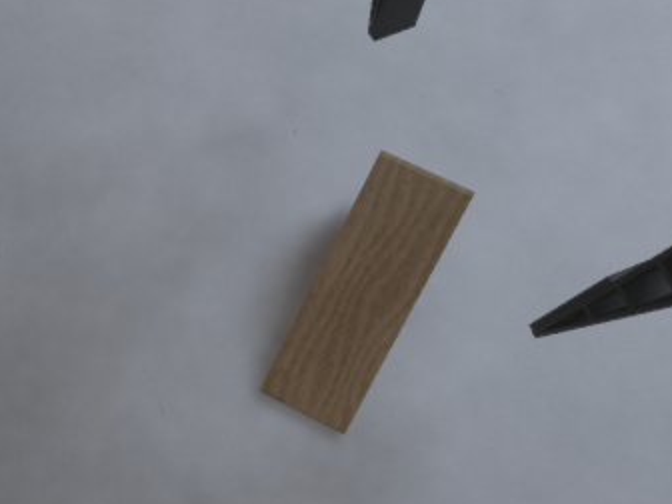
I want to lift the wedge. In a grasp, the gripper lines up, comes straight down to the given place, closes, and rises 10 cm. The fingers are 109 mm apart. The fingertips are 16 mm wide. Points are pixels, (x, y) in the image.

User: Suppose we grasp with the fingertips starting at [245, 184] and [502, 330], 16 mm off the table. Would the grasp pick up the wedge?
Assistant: Yes.
